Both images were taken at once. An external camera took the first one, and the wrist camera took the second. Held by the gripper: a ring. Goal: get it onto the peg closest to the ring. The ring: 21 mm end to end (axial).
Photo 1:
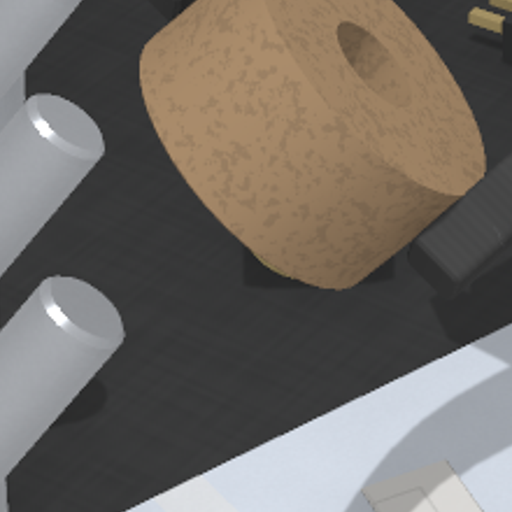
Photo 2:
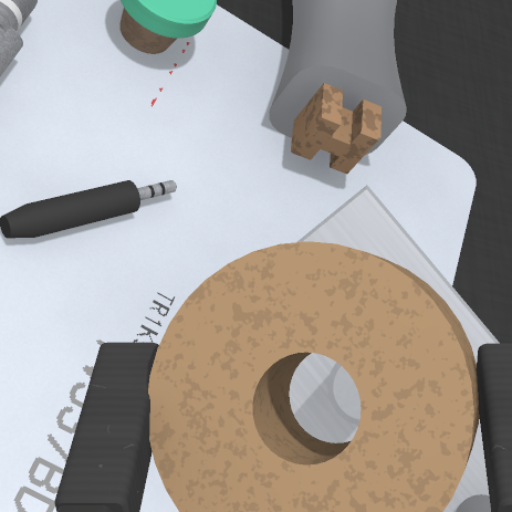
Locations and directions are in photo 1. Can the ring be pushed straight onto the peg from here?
No. Tilt the ring's back end 9° left, pivoting on its leading end. Shift the ring 4.2 mm left and 1.1 mm away from the camera. Then guide it straight on.
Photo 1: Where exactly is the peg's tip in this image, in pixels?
[86, 307]
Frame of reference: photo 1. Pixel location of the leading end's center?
[256, 160]
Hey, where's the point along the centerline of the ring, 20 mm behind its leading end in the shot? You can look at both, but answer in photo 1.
[371, 67]
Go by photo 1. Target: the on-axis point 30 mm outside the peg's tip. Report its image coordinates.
[223, 147]
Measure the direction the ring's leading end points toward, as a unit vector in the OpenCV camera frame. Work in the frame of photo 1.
[-0.77, 0.58, 0.27]
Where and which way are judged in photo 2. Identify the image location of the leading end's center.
[335, 394]
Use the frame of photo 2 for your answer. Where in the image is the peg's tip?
[365, 387]
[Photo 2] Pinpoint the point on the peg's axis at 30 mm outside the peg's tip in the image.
[366, 394]
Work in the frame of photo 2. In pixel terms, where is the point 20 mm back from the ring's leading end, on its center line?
[307, 407]
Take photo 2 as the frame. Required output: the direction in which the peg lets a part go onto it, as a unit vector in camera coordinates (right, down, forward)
[0.01, 0.16, 0.99]
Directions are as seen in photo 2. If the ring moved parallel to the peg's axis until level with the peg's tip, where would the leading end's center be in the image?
[339, 386]
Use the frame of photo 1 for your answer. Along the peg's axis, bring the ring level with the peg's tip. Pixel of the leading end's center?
[109, 330]
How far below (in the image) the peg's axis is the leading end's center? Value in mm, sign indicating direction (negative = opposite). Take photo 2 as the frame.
-0.1
